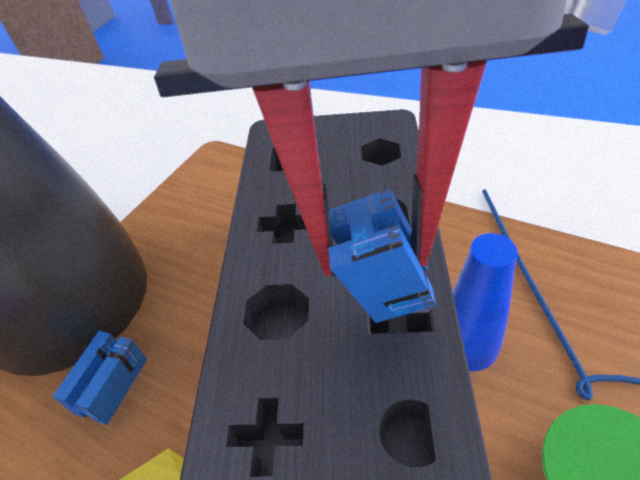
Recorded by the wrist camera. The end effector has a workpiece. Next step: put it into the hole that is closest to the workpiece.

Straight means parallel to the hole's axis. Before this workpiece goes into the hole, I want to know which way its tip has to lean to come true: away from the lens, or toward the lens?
Toward the lens
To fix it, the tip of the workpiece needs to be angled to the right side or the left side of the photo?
It needs to be angled to the left side.
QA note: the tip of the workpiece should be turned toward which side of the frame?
Left
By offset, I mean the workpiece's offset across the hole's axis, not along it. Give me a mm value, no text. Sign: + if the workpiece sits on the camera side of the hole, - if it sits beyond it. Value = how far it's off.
2.6
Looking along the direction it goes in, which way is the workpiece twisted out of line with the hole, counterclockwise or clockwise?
It's twisted 4° counterclockwise out of line.
